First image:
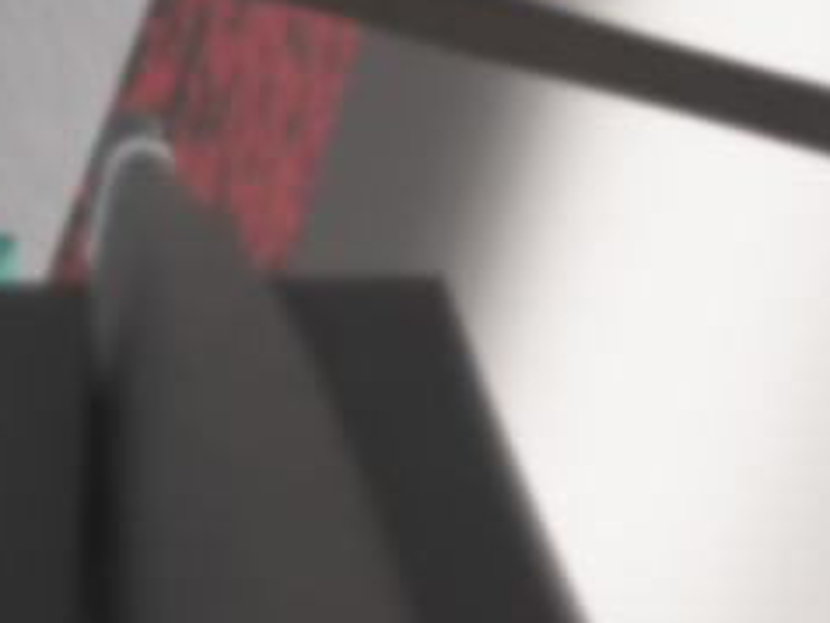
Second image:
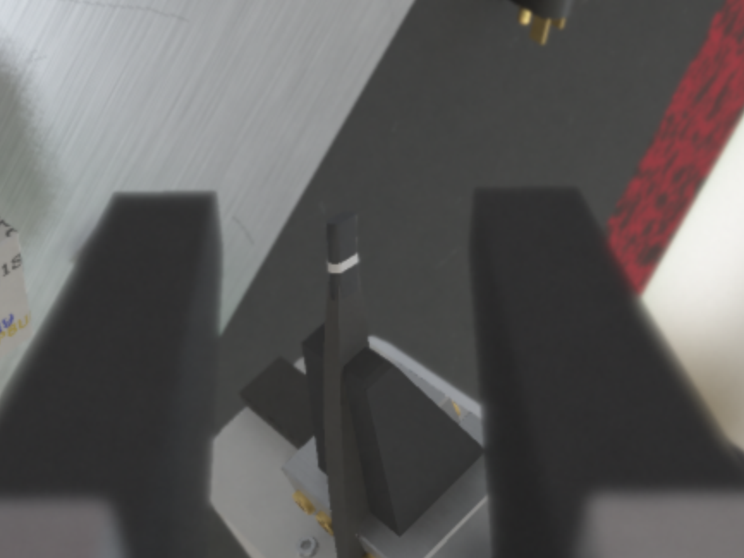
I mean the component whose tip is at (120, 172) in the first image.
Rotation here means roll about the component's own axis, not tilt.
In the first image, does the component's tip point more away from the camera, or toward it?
Away
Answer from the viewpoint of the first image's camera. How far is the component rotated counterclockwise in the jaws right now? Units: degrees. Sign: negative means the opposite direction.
-14
